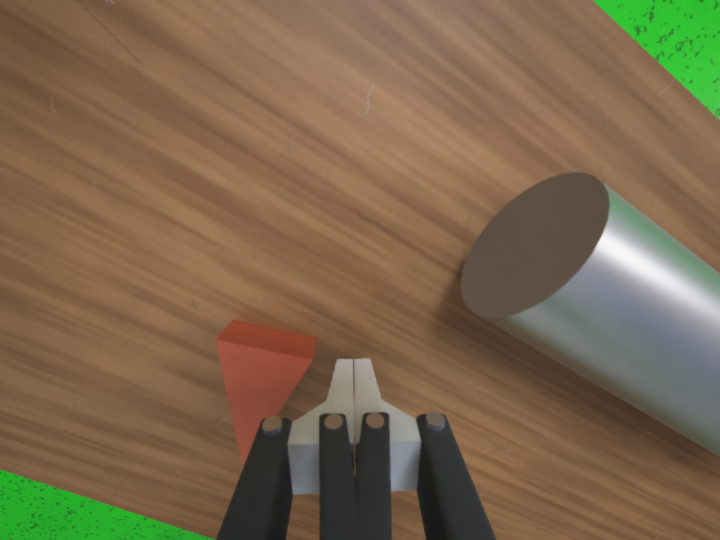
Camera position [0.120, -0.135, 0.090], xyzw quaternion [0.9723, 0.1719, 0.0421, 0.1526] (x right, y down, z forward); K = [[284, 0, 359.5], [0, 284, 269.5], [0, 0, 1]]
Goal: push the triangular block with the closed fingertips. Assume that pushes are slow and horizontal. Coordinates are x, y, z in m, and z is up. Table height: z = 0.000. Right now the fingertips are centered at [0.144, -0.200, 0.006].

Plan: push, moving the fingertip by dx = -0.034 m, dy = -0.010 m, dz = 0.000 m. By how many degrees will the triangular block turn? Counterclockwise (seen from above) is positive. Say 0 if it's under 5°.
32
